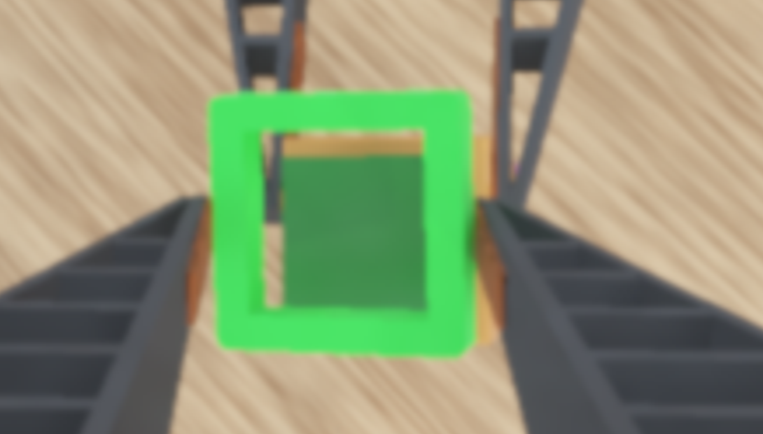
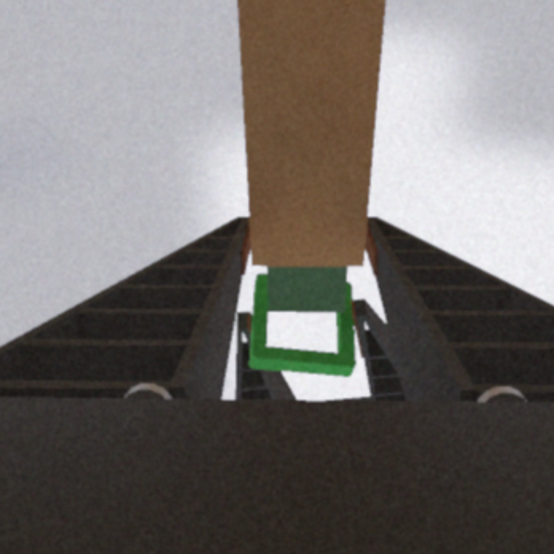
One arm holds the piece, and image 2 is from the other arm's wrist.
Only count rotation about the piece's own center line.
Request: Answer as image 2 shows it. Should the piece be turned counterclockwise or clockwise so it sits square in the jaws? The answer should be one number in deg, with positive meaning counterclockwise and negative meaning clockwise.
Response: 2
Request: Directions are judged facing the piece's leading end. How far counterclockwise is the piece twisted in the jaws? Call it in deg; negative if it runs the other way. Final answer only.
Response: -2
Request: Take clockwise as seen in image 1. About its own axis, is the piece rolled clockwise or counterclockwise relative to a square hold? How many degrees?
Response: 2° counterclockwise
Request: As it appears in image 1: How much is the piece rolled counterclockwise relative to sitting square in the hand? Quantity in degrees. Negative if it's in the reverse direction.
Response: 2
